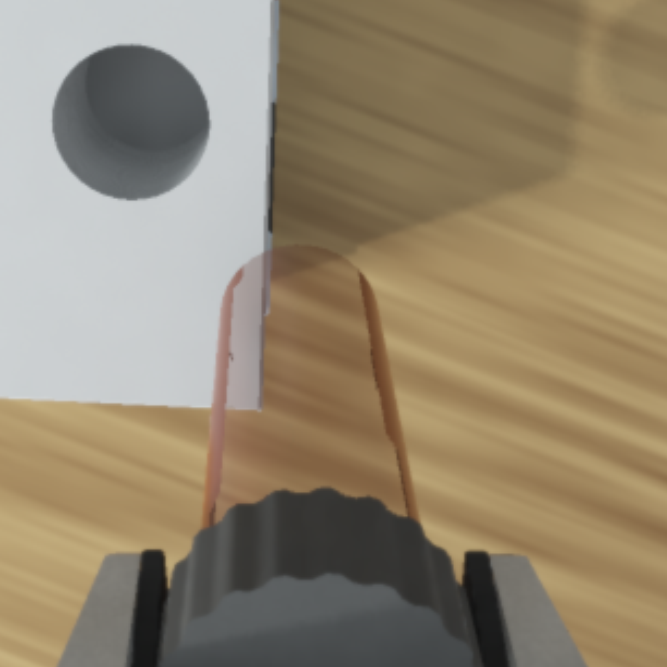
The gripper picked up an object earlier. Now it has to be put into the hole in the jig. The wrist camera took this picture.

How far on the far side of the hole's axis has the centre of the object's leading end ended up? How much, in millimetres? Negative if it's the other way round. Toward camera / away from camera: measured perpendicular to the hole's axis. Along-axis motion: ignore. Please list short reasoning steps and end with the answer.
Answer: Leading end at (298, 315), hole at (130, 123)
Gap along the axis ≈ 9.4 mm
Pushed straight in, it lands at (297, 294)
Its miss has a component of 139.7 px to the far side
Scale that way ≈ 6.17 px/mm
Offset = 139.7 / 6.17 = 22.6 mm
So: 22.6
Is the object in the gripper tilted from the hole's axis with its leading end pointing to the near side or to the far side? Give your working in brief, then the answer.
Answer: If it were straight, the object would be seen about 20° from end-on
It's seen about 26° from end-on
Its rear end leans 26 - 20 = 6° to the far side, so its leading end points to the near side
So: near side
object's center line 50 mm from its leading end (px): (309, 512)
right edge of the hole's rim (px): (208, 136)
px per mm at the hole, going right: 6.4
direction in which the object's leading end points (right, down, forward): [0.07, -0.25, 0.97]
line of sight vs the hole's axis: 13°
